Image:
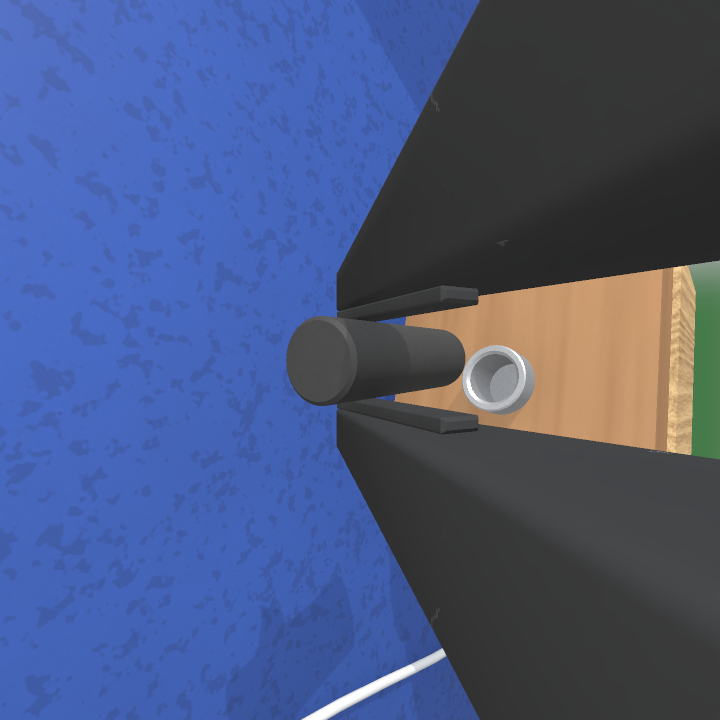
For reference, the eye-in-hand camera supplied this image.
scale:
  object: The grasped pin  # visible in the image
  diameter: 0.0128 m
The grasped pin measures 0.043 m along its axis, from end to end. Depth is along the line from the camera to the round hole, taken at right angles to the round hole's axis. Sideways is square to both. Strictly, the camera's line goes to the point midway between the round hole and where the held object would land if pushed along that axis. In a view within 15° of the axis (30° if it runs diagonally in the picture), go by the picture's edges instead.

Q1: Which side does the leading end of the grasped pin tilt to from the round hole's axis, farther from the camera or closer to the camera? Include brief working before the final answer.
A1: Leading end at (438, 358)
30 mm back along its center line: (367, 359)
If it were straight, that would be at (348, 319)
The difference has a component of 27.8 px closer to the camera
At about 4.19 px/mm, that's 27.8 / 4.19 = 6.6 mm
Its tail end leans asin(6.6 / 30) = 13° that way, so its leading end points farther from the camera
Final answer: Farther
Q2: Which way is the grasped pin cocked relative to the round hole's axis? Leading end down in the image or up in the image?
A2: Up
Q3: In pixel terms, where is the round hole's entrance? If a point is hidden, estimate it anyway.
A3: (491, 377)
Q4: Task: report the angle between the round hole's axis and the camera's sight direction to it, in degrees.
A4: 27
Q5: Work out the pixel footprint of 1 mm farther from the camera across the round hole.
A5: 3.5
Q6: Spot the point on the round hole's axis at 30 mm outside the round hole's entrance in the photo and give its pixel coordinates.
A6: (431, 351)
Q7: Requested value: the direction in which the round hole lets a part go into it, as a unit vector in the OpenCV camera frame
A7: [0.65, 0.22, 0.73]
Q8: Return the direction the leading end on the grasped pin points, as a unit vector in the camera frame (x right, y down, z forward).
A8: [0.55, -0.01, 0.84]
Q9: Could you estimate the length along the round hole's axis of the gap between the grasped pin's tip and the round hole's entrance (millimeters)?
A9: 26.6
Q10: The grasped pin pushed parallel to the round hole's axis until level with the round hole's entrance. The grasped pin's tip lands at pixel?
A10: (490, 380)
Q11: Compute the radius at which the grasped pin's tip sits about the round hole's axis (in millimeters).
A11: 0.8
